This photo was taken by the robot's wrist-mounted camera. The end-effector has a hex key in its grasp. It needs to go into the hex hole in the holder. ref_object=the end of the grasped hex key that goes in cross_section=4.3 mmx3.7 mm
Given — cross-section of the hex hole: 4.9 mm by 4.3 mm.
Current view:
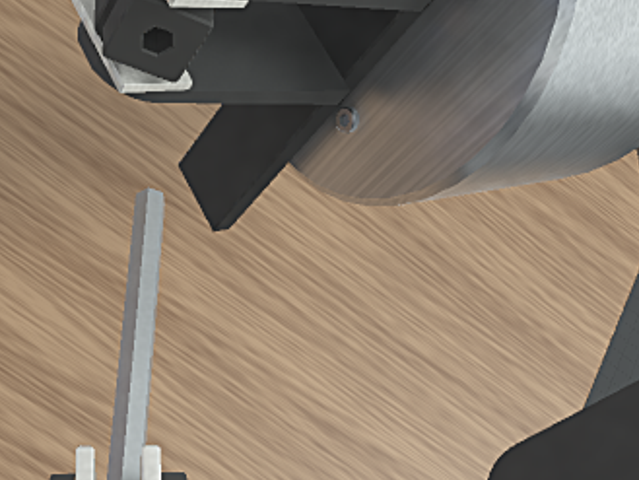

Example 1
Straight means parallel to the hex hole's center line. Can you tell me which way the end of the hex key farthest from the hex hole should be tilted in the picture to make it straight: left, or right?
Right
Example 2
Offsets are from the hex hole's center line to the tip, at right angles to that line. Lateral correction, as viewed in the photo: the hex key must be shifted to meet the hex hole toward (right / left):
Right
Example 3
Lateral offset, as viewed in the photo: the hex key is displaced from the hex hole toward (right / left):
Left
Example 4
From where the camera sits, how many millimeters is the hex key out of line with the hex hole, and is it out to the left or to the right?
0.7 mm, to the left
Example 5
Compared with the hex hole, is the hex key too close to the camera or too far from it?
Too far
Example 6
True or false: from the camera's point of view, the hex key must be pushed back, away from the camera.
False
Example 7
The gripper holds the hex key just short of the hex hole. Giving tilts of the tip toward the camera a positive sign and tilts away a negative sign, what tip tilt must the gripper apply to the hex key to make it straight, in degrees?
+1.6°
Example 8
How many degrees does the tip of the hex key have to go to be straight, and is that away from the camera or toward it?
1.6°, toward the camera
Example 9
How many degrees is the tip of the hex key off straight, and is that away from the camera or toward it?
1.6°, away from the camera
